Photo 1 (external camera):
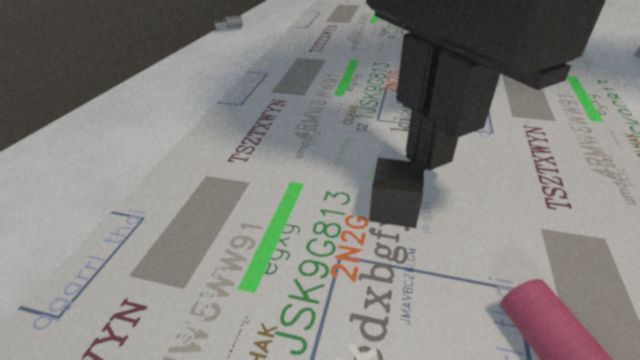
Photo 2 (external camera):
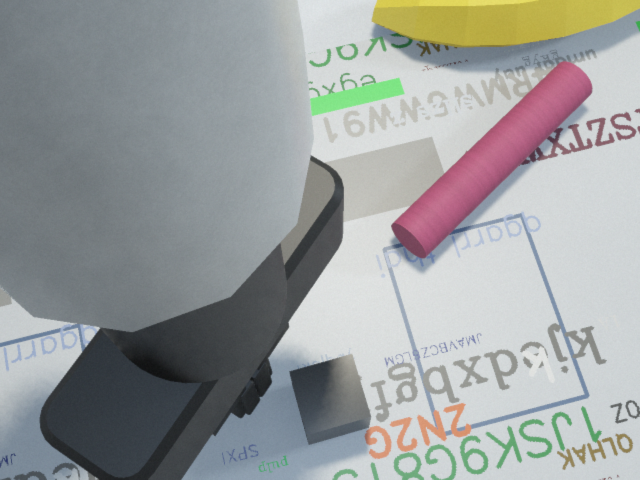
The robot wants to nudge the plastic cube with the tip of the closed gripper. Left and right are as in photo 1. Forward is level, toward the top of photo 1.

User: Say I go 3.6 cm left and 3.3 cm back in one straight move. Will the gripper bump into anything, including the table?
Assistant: Yes
